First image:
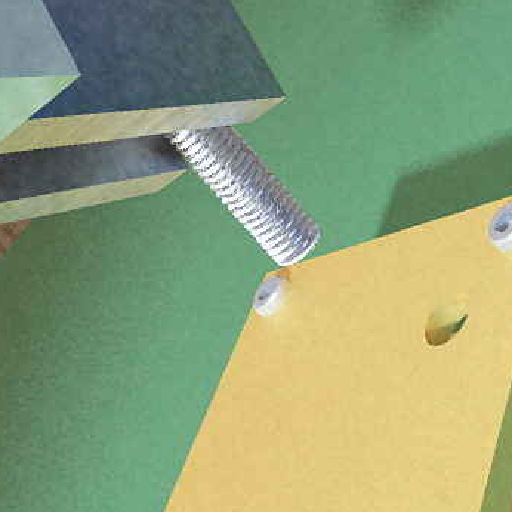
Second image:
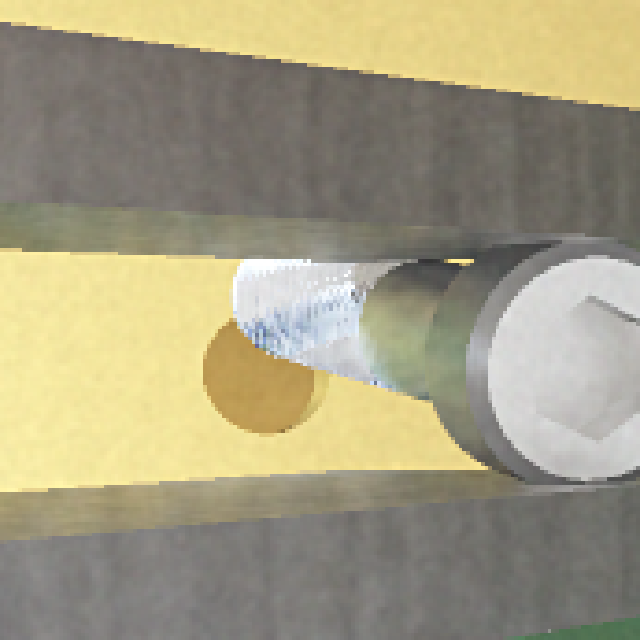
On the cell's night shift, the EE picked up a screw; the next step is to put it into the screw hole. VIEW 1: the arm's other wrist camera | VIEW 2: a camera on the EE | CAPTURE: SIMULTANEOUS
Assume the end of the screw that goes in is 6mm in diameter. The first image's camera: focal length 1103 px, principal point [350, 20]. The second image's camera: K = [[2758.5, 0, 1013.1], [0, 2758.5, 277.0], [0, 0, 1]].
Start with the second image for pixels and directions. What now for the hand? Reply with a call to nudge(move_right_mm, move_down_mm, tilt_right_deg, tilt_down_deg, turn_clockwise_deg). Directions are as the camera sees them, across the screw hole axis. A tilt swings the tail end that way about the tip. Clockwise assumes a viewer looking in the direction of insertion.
nudge(3.2, 2.0, -5, -9, 0)
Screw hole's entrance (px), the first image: [446, 318]
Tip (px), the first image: [299, 246]
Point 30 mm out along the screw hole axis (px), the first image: [253, 168]
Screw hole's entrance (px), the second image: [267, 371]
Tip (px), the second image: [290, 295]
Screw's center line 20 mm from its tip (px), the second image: [432, 329]
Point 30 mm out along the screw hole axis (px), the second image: [405, 324]
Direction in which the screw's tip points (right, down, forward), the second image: [-0.52, -0.07, 0.85]
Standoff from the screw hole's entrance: 21.0 mm
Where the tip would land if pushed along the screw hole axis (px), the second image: [207, 332]
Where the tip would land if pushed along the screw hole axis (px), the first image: [433, 349]
